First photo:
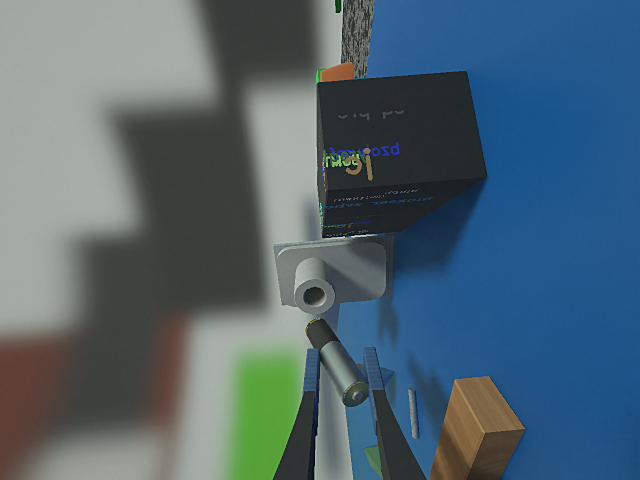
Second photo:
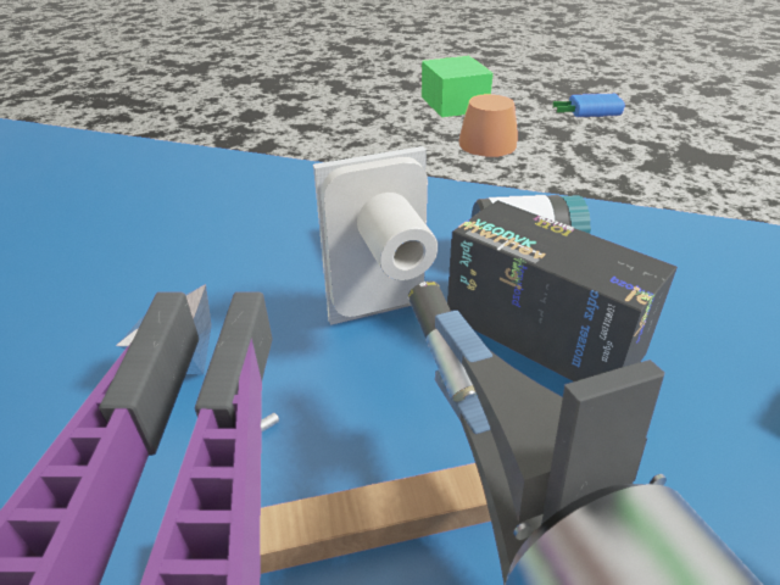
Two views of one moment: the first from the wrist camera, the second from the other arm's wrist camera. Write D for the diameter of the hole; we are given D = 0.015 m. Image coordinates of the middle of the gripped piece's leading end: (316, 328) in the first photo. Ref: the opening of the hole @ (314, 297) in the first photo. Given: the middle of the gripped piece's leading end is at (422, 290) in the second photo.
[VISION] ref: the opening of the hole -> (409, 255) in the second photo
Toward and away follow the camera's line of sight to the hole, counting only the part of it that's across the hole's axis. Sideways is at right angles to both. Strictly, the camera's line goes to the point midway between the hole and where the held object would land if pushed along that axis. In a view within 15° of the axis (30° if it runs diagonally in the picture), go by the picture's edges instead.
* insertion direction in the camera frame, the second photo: [-0.34, -0.58, 0.74]
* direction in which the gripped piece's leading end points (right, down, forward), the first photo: [-0.36, -0.30, 0.88]
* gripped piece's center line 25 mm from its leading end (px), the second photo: (444, 339)
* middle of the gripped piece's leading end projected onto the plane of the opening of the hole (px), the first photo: (314, 302)
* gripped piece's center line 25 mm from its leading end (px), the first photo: (333, 355)
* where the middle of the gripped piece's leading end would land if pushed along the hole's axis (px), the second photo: (400, 256)
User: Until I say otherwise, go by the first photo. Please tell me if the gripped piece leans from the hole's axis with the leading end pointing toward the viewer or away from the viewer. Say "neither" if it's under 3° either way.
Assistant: neither
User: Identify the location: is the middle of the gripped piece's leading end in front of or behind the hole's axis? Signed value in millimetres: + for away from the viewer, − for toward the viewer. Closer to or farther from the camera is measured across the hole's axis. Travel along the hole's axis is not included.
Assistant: 4.5
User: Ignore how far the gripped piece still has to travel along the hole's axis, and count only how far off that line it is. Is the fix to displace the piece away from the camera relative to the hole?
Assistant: No
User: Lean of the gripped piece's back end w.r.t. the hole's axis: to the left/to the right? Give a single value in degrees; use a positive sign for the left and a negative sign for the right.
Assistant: -19
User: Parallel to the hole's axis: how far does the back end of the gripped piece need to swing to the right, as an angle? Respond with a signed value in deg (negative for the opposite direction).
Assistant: -19
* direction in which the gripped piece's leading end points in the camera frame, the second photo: [-0.33, -0.80, 0.50]
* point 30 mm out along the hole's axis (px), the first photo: (316, 324)
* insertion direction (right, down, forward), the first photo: [-0.04, -0.35, 0.94]
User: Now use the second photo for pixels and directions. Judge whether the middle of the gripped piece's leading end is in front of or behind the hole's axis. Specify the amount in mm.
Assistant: 2.3 mm in front
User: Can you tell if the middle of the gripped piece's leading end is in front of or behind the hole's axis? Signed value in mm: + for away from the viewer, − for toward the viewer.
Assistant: -2.3
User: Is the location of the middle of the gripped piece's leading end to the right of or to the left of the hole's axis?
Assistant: left
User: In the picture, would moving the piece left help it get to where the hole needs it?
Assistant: No
